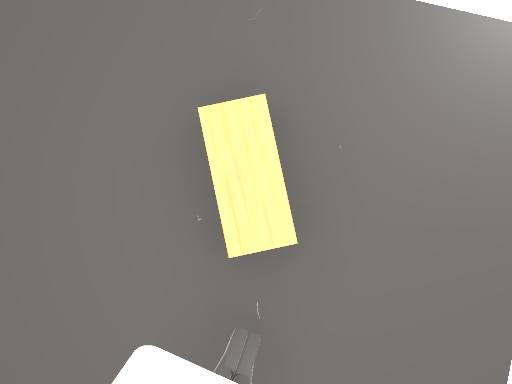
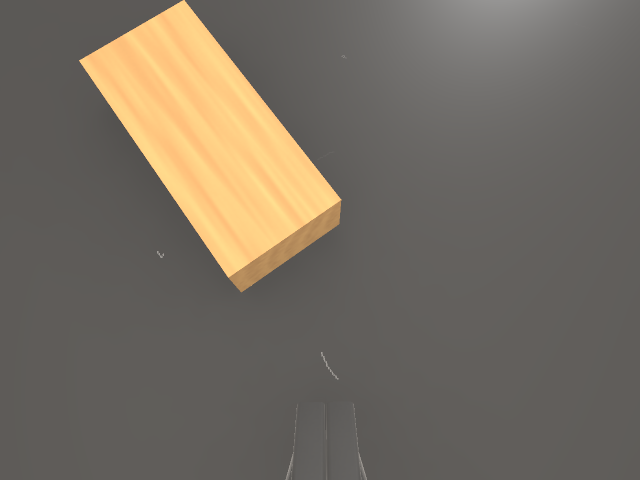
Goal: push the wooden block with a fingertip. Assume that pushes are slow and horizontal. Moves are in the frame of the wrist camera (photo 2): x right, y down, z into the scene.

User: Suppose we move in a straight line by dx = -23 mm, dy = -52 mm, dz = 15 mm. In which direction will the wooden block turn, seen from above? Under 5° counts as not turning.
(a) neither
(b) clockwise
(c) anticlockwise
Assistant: a

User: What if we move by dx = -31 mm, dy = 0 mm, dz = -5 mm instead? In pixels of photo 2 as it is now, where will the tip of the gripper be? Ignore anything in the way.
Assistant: (179, 433)

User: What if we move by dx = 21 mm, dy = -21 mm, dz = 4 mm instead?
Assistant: (418, 327)

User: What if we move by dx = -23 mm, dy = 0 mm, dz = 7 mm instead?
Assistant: (226, 415)

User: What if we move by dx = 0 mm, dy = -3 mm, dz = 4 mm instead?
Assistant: (325, 406)
